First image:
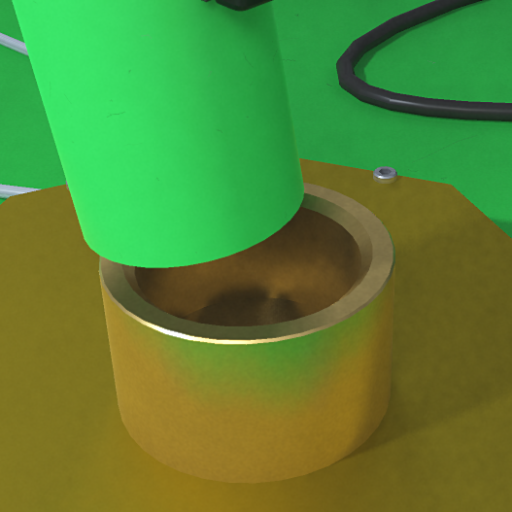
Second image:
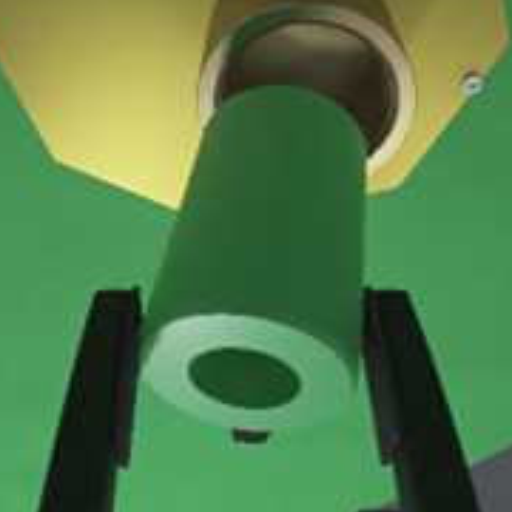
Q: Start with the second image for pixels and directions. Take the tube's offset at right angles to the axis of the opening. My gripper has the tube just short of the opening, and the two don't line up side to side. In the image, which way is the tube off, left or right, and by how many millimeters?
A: Left, 6.3 mm

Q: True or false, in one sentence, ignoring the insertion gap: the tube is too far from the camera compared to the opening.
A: True, it is too far from the camera.

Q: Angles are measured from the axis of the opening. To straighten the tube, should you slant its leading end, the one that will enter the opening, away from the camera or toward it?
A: away

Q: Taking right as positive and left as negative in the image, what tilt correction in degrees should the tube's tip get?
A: -7.1°

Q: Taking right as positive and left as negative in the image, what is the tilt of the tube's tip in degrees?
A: 7.1°
